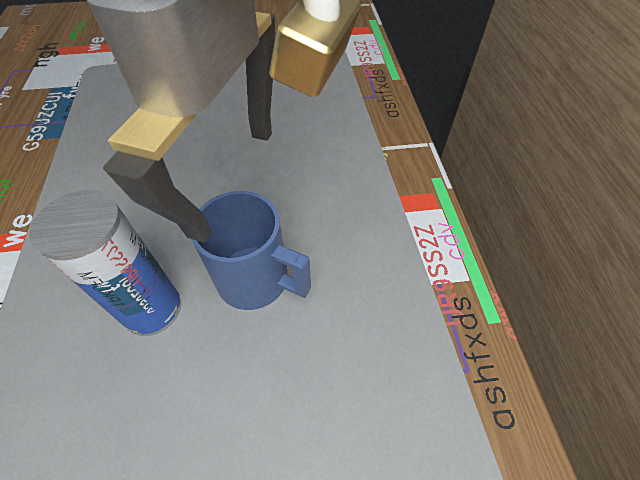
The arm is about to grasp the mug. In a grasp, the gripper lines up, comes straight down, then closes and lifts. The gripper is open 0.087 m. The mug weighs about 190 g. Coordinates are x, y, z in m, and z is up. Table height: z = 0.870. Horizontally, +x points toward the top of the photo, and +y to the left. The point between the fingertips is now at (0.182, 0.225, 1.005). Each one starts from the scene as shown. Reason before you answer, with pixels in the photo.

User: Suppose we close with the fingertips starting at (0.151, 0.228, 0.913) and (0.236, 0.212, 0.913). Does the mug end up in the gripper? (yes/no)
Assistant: Open fingertips: (245, 283) and (272, 205)
Their height above the table: 0.043 m
Way in: a finger hits the mug at (244, 259).
Answer: no

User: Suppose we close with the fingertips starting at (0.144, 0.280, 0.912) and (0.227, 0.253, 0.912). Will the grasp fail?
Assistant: Open fingertips: (182, 291) and (228, 213)
Their height above the table: 0.042 m
Way in: clear.
The fingers overlap it by 0.044 m from their tips.
They only catch its edge, so the first finger pushes it aside.
Answer: Yes.

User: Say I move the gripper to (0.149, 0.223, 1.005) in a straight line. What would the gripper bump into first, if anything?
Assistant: Path of the gripper's tip: (233, 179) to (228, 217)
Height above the table: 0.135 m to 0.135 m
Nothing is in the way.
Answer: Nothing
